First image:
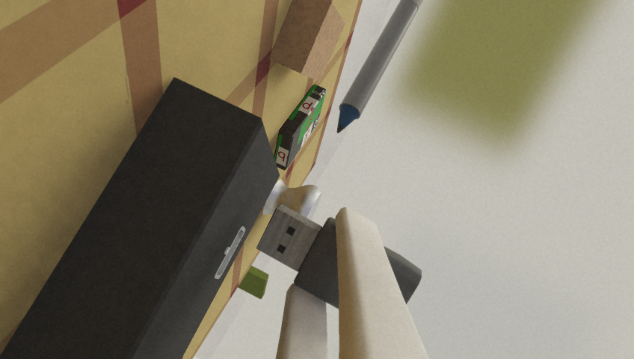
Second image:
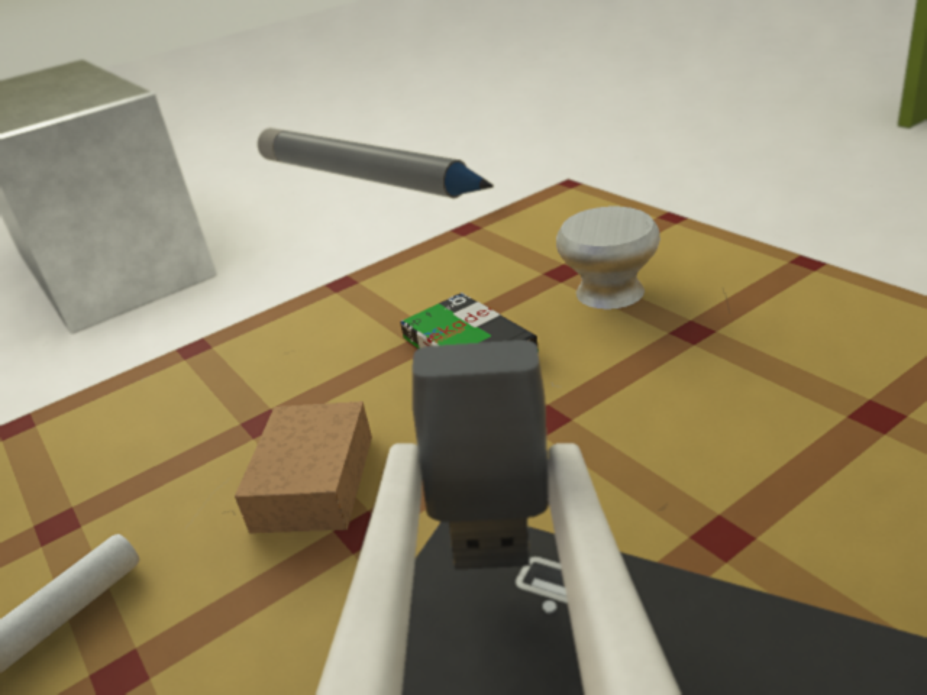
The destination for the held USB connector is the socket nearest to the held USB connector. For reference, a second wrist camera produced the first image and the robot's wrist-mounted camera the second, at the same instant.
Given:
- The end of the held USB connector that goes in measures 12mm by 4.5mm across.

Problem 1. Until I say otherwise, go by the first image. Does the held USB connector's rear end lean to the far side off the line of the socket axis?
yes
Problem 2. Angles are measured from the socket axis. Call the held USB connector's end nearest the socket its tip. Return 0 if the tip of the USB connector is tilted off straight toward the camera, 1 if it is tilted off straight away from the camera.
0
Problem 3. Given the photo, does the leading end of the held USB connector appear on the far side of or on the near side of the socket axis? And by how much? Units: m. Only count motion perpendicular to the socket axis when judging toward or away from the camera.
0.0037 m to the near side
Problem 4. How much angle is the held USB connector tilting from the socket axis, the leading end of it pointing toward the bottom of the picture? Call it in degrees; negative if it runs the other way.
-2
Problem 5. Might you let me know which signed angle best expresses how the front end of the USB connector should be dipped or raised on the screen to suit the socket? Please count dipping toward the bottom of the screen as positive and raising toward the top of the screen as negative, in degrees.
+2°
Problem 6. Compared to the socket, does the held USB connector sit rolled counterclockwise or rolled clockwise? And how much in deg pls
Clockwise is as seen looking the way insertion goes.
28° counterclockwise
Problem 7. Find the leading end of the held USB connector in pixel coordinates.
[268, 225]
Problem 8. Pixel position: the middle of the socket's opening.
[230, 252]
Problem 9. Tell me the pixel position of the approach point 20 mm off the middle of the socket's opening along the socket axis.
[300, 288]
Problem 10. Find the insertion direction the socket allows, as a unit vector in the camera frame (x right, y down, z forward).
[-0.89, -0.43, 0.12]
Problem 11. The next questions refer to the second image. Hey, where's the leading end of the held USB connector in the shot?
[491, 558]
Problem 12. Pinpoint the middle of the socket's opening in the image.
[562, 582]
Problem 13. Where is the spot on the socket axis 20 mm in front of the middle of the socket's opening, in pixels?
[552, 491]
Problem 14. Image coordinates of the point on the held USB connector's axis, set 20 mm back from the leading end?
[483, 460]
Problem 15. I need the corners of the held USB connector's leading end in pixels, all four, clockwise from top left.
[454, 550], [528, 546], [530, 567], [454, 571]
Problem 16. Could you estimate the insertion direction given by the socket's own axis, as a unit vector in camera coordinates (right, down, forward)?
[0.14, 0.83, 0.53]
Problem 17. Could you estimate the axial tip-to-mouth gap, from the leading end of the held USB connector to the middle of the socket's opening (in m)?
0.0061
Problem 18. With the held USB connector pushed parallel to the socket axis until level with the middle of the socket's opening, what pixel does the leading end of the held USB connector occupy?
[496, 584]
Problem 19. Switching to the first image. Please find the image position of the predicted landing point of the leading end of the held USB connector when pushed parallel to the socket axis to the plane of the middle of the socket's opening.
[246, 215]
